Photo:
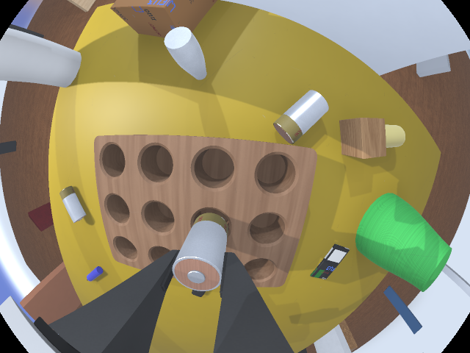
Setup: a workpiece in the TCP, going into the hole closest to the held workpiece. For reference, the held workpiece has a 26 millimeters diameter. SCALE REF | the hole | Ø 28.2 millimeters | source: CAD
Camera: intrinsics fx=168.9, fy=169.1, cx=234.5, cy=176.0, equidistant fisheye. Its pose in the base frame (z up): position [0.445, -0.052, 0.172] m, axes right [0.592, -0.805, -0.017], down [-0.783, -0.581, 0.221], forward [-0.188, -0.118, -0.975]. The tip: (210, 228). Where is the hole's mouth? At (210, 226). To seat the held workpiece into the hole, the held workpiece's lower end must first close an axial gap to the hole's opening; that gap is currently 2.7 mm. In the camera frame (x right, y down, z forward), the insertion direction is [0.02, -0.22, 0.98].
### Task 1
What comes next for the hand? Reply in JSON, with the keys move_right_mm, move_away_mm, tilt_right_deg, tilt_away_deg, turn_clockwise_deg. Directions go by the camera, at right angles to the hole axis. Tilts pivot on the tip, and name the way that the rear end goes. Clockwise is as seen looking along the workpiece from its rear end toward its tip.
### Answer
{"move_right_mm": -0.4, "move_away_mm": 0.1, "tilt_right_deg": 0, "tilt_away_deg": 0, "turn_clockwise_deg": 0}

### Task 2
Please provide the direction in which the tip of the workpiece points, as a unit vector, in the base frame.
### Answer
[0.00, 0.00, -1.00]

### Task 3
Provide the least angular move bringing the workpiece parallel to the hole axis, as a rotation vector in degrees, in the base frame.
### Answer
[0, 0, 0]

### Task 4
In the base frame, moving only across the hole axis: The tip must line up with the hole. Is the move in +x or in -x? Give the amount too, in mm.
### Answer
-x, 0.3 mm

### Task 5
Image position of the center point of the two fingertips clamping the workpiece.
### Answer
(202, 254)

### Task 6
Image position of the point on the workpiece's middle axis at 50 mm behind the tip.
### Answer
(196, 276)

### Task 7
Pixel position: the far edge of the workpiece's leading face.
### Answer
(206, 241)

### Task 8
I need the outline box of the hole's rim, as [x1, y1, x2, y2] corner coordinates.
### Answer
[193, 209, 229, 241]

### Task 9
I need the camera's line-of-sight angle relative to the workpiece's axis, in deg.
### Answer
32 degrees

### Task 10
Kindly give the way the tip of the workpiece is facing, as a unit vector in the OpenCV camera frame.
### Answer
[0.02, -0.22, 0.97]

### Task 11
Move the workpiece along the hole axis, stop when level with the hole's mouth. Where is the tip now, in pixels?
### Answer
(211, 226)

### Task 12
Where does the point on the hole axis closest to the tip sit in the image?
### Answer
(210, 228)

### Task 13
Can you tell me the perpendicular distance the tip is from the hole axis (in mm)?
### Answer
0.4 mm
